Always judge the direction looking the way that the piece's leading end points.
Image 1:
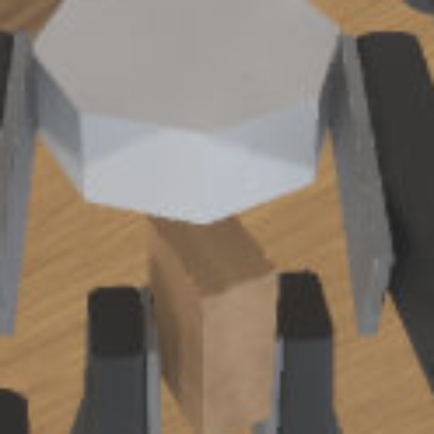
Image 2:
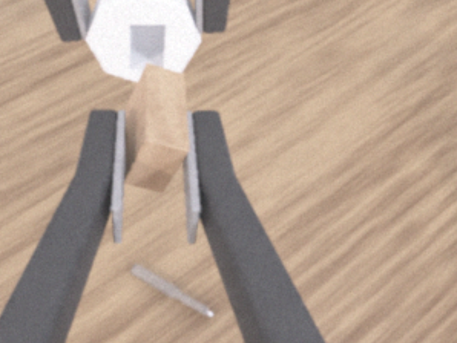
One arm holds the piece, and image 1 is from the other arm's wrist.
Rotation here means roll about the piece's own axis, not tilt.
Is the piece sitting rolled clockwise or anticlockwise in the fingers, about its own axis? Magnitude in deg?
clockwise, 20°
